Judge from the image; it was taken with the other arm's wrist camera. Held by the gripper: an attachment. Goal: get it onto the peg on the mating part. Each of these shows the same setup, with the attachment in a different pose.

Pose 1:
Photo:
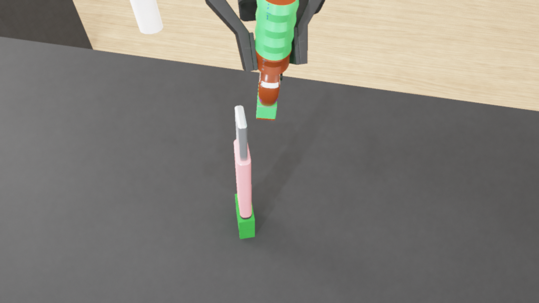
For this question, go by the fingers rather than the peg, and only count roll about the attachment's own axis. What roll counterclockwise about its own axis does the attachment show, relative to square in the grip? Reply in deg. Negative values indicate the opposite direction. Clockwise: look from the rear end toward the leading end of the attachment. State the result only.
-13
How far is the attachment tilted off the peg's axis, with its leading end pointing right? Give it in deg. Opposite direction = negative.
-3
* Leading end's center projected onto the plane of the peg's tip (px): (265, 113)

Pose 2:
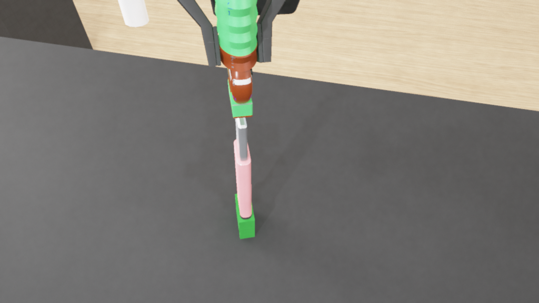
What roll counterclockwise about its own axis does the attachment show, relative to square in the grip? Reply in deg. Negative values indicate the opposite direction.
0
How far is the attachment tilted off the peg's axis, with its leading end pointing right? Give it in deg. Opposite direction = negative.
0
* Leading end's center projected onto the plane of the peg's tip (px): (240, 115)

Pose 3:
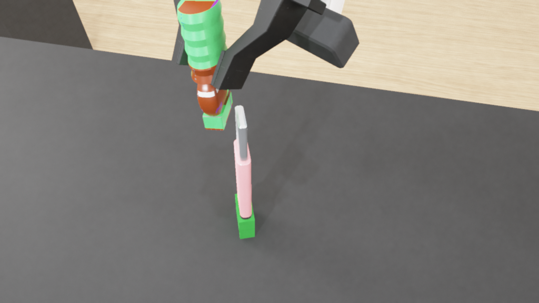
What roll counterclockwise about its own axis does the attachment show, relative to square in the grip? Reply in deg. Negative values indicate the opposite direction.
31
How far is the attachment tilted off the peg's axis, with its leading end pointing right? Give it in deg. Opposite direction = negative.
4
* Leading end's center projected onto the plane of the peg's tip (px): (219, 117)

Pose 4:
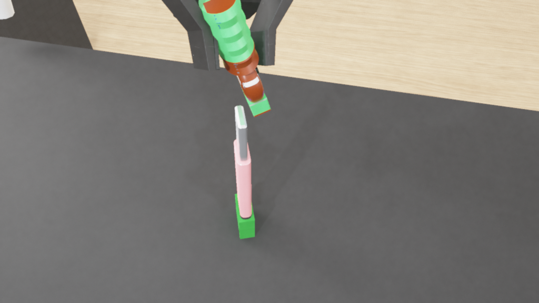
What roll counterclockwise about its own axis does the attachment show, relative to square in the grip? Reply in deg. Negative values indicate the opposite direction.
-14
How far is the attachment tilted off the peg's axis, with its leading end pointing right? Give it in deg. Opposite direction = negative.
16
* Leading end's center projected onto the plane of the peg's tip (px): (256, 106)

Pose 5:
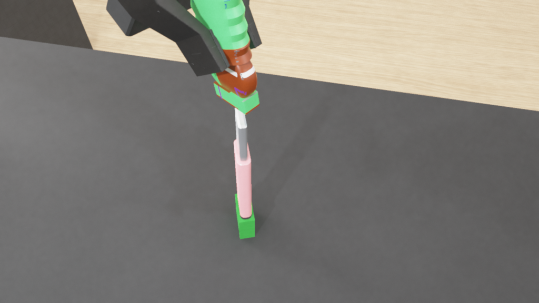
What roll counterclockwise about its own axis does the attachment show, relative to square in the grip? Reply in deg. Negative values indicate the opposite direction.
-11
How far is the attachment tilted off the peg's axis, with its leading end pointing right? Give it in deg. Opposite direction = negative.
7
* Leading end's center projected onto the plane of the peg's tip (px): (238, 117)

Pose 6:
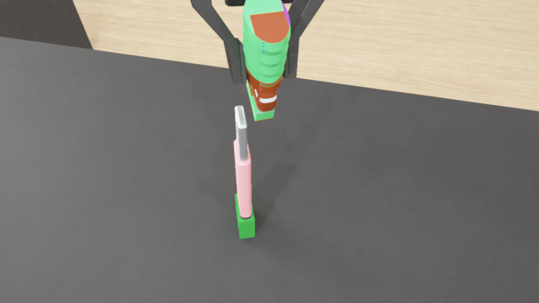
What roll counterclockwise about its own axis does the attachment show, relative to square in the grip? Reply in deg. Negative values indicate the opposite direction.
2
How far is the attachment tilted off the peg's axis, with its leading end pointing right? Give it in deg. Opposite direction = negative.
-1
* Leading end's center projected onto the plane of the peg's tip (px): (259, 113)
